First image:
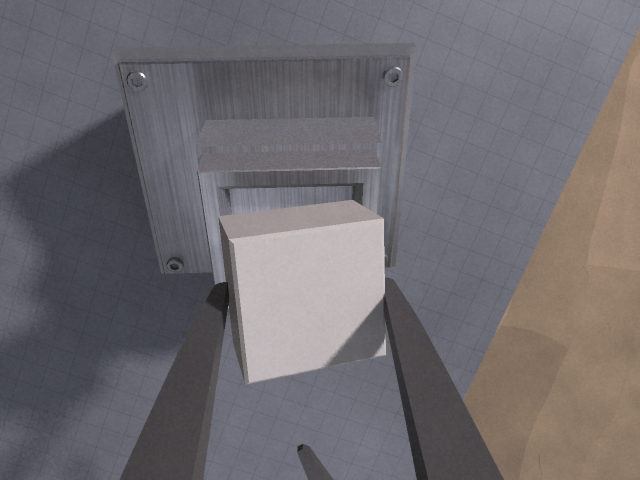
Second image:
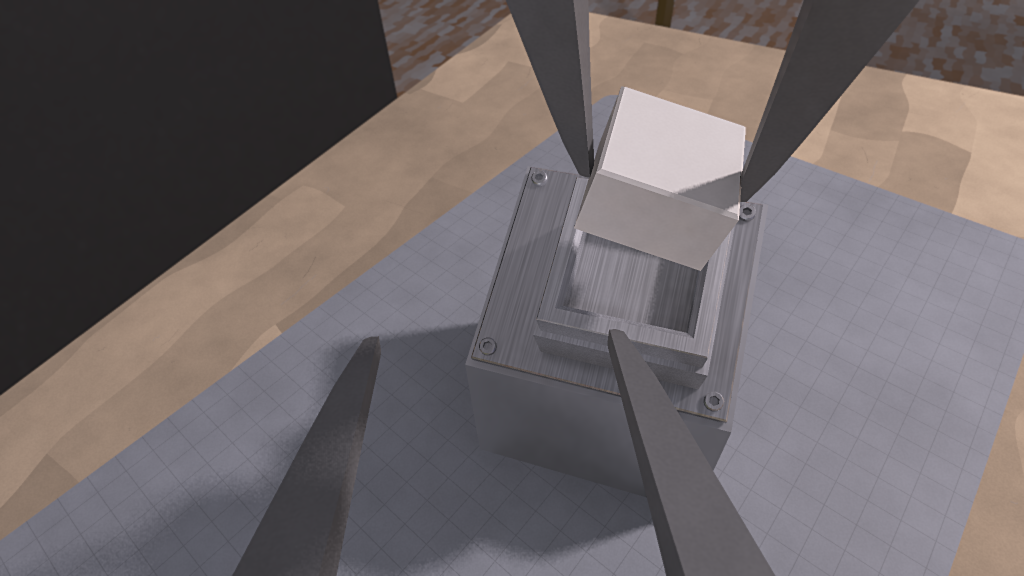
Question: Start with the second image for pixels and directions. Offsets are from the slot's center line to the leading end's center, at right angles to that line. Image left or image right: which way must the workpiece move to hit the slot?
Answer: Image left
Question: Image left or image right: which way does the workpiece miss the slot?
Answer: Image right
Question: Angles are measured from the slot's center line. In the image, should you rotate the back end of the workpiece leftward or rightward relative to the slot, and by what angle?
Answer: Leftward, 16°
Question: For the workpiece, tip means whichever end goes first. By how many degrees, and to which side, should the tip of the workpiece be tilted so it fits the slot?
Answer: 16° to the right
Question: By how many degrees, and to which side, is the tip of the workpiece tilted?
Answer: 16° to the left
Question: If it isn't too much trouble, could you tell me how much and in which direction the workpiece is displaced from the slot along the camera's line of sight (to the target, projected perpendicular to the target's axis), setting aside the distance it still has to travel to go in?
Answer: 7.2 mm away from the camera
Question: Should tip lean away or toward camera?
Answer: away
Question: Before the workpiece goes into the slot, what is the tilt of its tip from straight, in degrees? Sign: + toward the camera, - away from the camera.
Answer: +16°
